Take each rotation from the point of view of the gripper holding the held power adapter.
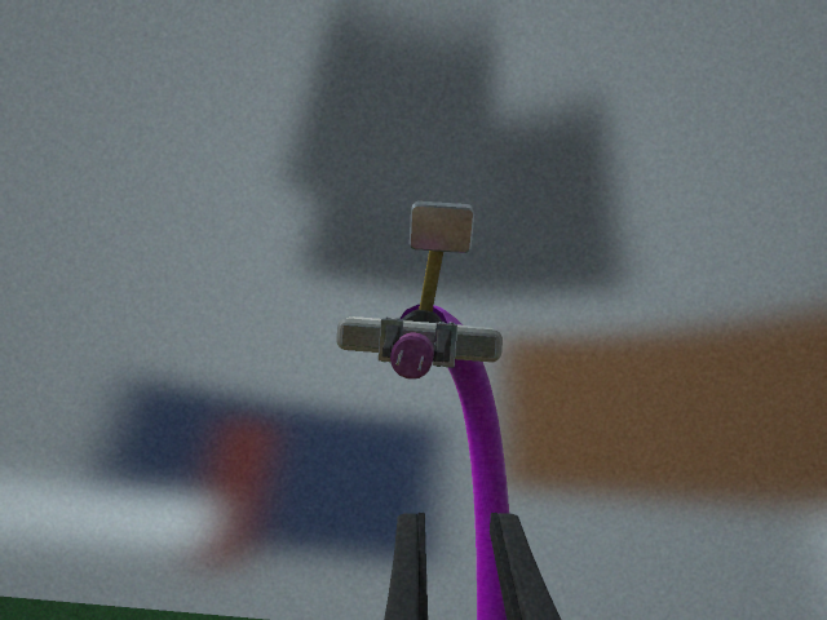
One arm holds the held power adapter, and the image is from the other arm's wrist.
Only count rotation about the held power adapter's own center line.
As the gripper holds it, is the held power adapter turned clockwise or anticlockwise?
anticlockwise

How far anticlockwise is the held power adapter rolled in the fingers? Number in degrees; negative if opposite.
+10.4

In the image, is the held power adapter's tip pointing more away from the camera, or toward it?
toward
